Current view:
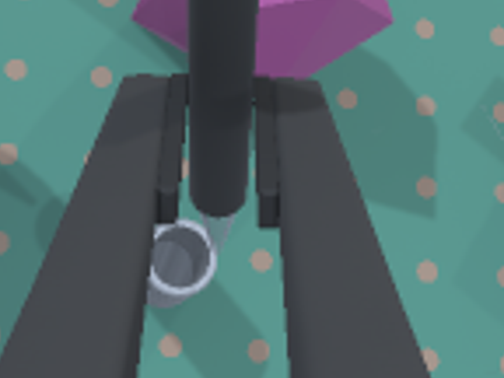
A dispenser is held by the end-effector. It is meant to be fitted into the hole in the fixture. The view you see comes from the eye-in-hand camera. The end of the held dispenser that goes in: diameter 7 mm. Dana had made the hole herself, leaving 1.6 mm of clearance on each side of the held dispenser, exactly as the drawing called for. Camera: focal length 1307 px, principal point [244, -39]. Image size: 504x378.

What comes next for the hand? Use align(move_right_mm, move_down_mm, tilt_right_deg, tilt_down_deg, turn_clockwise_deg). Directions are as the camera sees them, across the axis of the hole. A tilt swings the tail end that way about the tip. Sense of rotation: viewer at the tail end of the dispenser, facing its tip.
align(-4.0, -0.4, 9, 19, 0)

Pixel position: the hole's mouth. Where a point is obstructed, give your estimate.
[180, 256]

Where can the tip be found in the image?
[216, 250]

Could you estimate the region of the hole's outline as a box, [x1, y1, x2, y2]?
[150, 226, 210, 288]

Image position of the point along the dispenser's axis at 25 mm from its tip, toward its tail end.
[218, 171]

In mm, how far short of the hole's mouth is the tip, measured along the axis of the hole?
Hard to tell when looking along the axis: about 6 to 30 mm. A look from the side would help.

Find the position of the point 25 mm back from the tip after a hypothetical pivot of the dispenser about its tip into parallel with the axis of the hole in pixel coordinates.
[248, 226]

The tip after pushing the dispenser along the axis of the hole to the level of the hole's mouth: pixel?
[203, 259]
